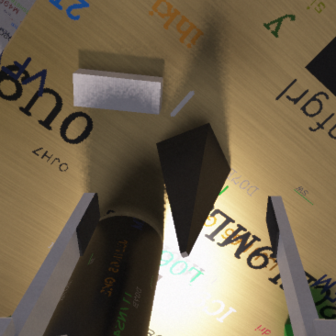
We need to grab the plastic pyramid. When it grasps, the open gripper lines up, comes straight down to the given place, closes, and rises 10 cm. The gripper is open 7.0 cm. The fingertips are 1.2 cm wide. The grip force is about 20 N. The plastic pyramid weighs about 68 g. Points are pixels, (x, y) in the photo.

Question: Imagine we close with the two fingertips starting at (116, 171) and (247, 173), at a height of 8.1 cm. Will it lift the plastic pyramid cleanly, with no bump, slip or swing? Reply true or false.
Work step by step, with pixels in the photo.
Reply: Way in: clear.
Between the pads: nothing. They close 2.1 cm to the side of it.
Answer: false
